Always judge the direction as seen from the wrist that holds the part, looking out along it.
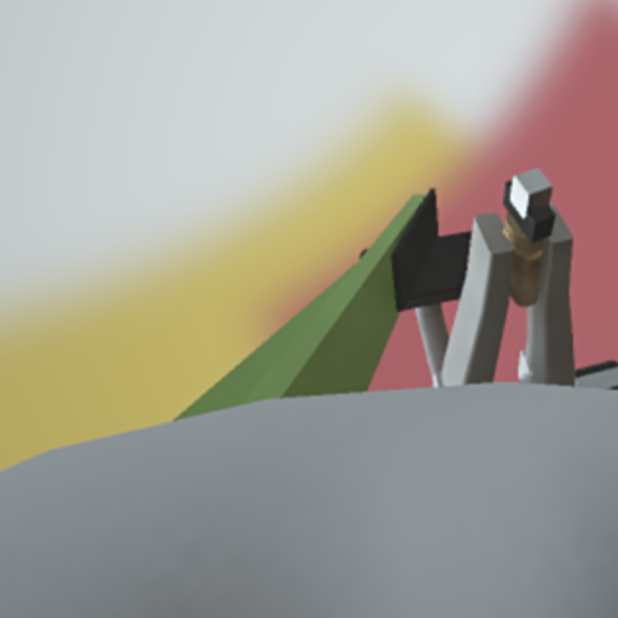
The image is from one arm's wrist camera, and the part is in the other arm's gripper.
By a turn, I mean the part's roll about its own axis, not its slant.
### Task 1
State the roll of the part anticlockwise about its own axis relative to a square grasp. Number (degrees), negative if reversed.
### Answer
-12
